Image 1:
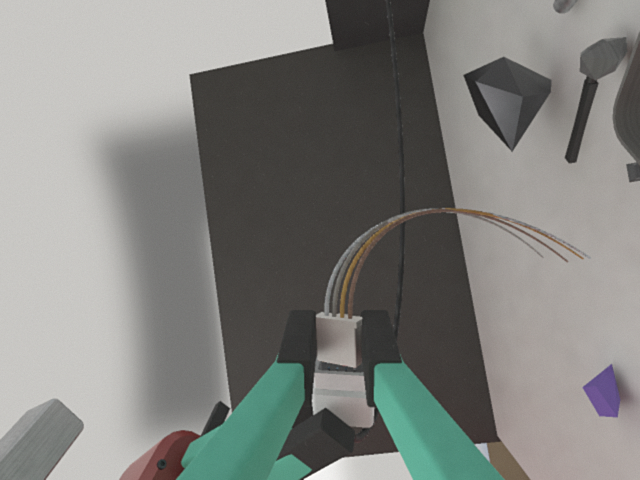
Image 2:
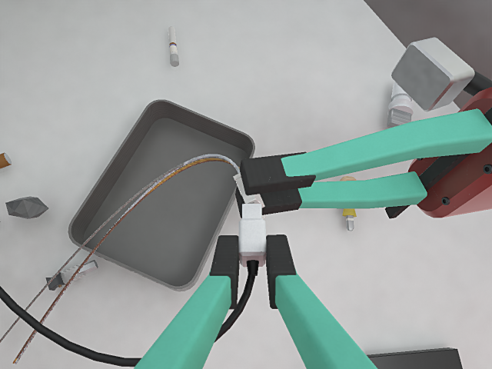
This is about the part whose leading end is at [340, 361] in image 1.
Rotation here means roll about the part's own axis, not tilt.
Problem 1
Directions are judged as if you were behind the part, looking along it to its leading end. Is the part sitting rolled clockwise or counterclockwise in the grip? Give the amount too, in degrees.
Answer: 30 degrees clockwise

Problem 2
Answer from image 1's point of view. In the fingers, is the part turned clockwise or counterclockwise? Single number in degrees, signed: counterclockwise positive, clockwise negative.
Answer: -30

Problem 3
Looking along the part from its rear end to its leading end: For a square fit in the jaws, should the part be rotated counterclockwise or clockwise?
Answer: Counterclockwise
